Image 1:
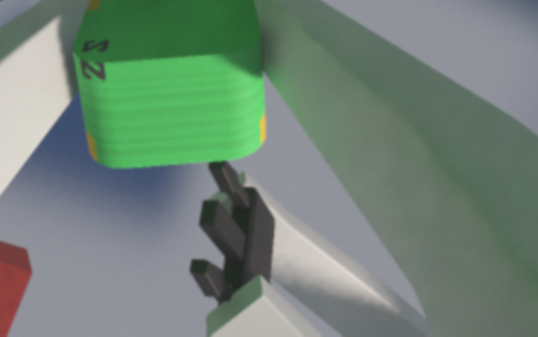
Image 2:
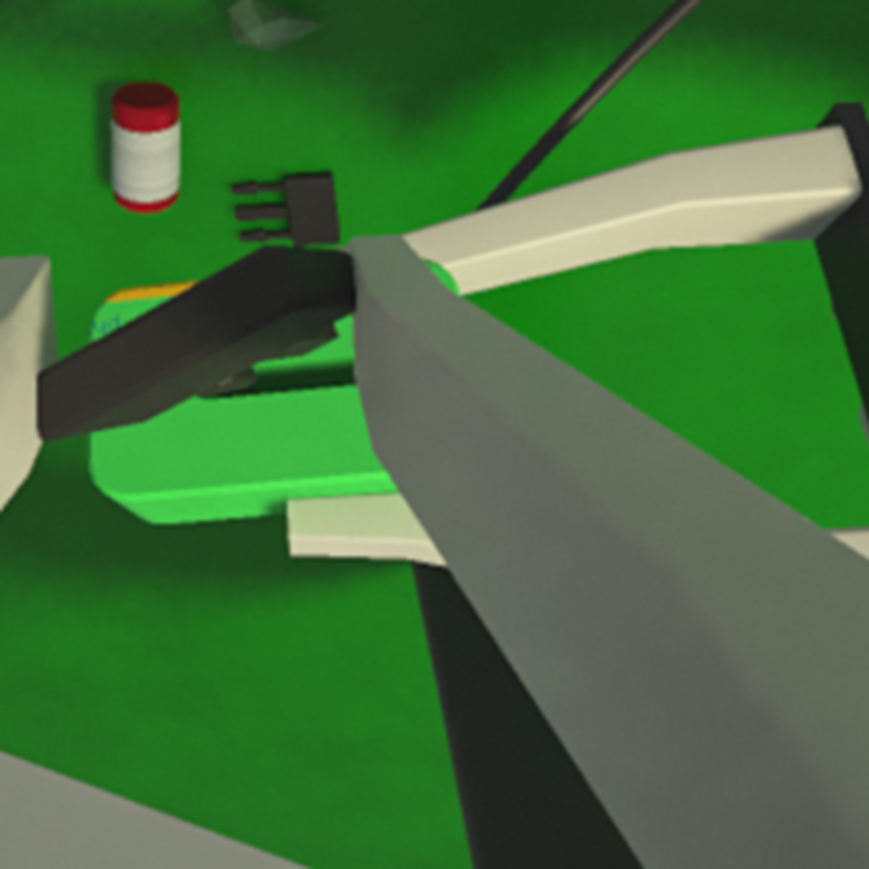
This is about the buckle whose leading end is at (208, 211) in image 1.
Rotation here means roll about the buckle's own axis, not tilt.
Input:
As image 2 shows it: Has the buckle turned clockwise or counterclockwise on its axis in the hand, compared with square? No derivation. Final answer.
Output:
counterclockwise

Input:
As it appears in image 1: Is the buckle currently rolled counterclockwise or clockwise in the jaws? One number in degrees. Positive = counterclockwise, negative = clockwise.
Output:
-22.5

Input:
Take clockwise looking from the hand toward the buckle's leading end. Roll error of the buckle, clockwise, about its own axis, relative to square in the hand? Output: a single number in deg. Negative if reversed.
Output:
-22.5
